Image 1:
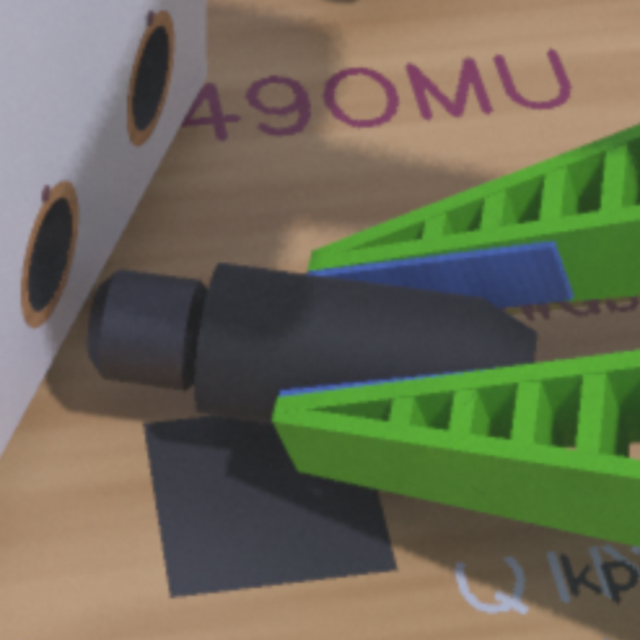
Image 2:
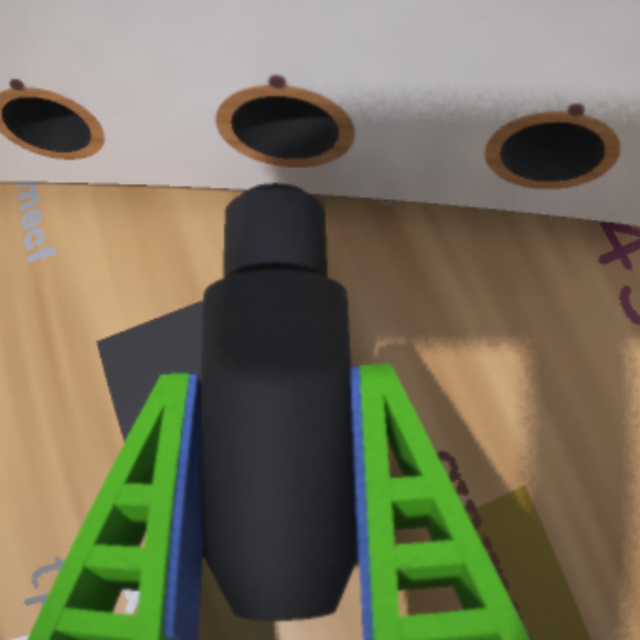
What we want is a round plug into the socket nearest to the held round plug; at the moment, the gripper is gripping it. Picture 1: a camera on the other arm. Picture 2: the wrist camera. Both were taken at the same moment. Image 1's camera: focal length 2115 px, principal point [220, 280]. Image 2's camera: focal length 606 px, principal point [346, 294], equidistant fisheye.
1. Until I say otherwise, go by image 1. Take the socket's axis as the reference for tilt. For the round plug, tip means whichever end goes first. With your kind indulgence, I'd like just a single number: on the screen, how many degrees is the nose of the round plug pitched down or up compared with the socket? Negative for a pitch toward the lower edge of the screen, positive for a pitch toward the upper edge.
-5.5°
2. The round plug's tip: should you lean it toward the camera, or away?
away
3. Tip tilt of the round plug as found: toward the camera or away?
As found, the tip is tilted 5.5° toward the camera.
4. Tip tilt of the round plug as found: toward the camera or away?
As found, the tip is tilted 5.5° toward the camera.
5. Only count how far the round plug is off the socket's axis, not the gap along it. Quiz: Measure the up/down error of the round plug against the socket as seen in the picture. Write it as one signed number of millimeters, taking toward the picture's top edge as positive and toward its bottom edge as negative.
-7 mm
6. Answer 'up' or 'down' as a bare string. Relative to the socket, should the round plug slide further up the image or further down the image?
up
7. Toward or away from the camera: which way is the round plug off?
Away from the camera
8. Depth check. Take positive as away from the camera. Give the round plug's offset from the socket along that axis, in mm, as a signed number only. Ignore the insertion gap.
+5
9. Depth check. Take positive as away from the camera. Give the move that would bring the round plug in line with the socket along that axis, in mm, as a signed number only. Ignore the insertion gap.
-5
